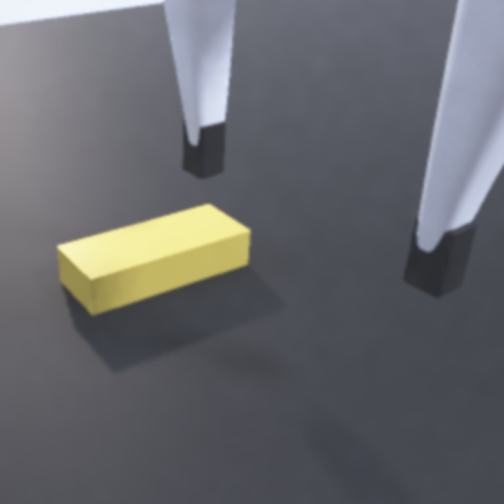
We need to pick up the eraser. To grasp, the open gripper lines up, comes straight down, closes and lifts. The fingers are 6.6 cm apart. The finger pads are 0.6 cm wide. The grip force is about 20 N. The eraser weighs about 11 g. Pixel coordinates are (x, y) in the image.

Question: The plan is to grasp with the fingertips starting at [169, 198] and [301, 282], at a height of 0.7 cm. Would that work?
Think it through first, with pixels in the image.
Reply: Way in: clear.
The fingers overlap it by 0.5 cm from their tips.
Width at the pads: 2.1 cm
Once gripped, the pads press on it head-on.
Weight: about 11 g
Center of mass: [155, 255], 2.5 cm horizontally from the middle of where it's gripped
The pads can hold that.
Answer: Yes
